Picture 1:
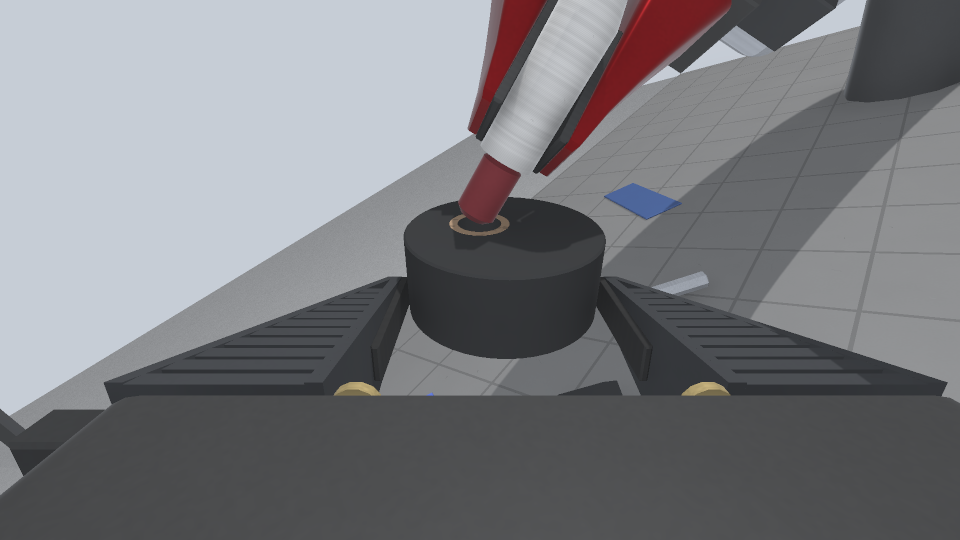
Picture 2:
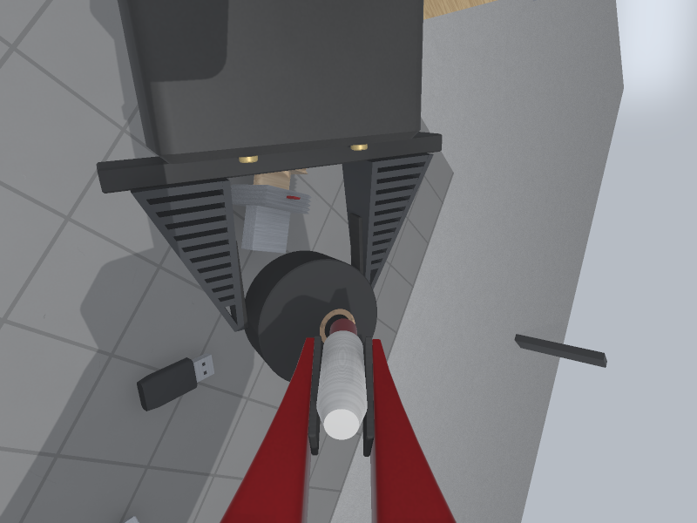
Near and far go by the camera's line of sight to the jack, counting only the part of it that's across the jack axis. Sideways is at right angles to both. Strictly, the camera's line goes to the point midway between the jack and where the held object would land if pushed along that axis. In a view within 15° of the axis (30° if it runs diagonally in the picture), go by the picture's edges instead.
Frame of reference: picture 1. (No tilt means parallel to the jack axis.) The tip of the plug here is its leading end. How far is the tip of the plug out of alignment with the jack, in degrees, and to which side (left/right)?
29 degrees, left
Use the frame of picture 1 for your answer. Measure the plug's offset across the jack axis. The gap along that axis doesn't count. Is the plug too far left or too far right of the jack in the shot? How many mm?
Left, 1 mm
